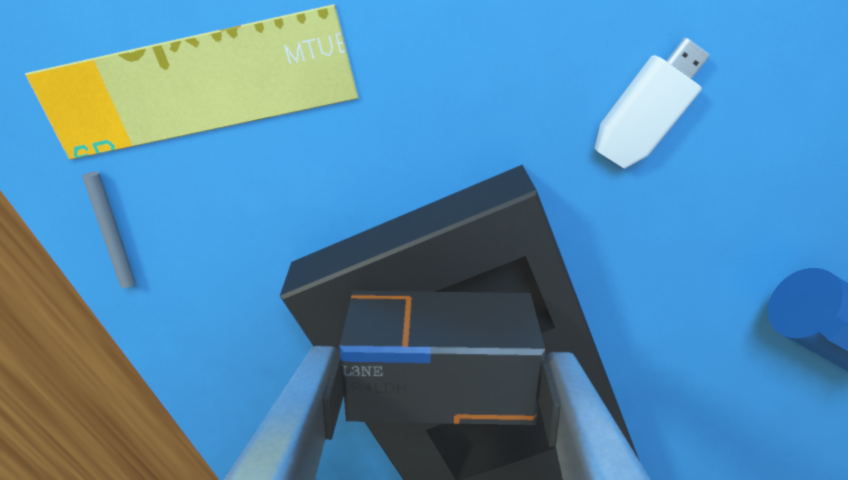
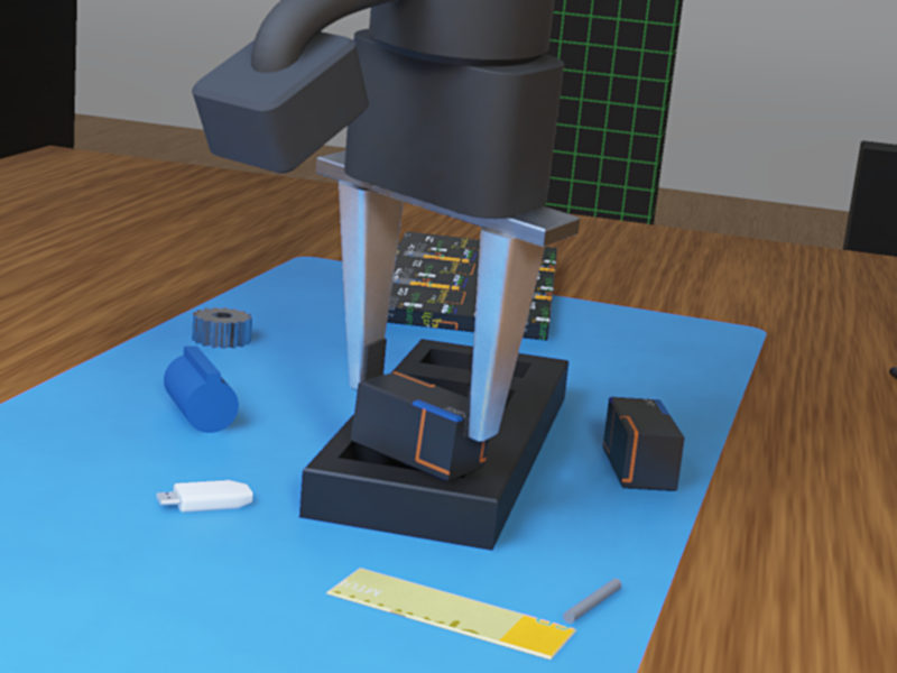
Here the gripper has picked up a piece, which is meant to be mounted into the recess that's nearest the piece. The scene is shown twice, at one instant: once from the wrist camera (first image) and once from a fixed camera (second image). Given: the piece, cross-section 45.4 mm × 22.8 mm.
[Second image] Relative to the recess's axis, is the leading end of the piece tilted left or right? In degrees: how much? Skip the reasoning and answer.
2.9 degrees left
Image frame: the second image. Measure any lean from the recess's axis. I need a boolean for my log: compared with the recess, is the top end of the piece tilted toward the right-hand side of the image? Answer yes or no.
yes
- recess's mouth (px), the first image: [458, 324]
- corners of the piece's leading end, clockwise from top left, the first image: [357, 291], [525, 294], [519, 358], [360, 355]
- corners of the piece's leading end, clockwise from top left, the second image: [353, 442], [388, 430], [480, 468], [447, 481]
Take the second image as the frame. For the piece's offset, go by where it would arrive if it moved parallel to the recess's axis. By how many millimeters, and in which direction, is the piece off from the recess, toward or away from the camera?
4.2 mm toward the camera
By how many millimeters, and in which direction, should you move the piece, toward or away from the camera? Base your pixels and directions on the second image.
4.2 mm away from the camera
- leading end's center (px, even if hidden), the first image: [440, 325]
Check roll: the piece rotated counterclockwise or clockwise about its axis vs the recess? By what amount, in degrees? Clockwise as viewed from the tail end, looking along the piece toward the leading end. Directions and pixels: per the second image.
24.2 degrees clockwise
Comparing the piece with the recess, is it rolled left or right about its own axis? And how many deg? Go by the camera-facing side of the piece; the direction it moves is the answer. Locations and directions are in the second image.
24.2 degrees left
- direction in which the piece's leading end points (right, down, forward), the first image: [0.02, -0.47, 0.88]
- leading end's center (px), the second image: [416, 455]
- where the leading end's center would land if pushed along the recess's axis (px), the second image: [416, 461]
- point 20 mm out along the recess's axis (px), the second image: [412, 406]
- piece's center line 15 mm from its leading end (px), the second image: [422, 417]
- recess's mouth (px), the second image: [408, 456]
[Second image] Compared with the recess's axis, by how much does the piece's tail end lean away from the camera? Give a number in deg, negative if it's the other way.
-1.3
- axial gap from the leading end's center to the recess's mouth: 2.5 mm
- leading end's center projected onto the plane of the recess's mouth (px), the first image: [440, 320]
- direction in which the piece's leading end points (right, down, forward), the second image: [-0.14, 0.94, 0.30]
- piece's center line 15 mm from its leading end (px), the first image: [440, 362]
